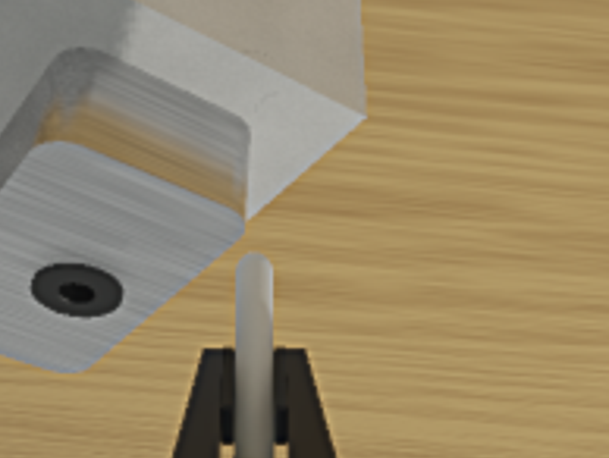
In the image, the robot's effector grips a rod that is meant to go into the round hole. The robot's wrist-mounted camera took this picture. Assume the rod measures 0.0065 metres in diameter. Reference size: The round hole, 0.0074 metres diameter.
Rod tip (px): (254, 255)
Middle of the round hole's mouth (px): (76, 294)
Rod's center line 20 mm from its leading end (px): (254, 355)
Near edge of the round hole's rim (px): (76, 284)
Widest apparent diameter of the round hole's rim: 38 px
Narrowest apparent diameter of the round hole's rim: 19 px
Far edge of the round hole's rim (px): (76, 303)
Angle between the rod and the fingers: 20°
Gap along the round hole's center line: 1.5 mm
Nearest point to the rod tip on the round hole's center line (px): (75, 300)
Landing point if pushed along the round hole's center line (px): (254, 248)
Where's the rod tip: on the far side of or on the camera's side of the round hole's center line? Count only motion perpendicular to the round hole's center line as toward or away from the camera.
Camera's side
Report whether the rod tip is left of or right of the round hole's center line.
Right
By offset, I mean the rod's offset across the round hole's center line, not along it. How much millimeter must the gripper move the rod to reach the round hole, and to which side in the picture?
32.1 mm to the left
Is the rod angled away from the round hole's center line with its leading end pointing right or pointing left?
Left
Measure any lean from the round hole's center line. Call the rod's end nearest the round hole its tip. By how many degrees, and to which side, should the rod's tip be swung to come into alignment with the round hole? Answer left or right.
2 degrees, right
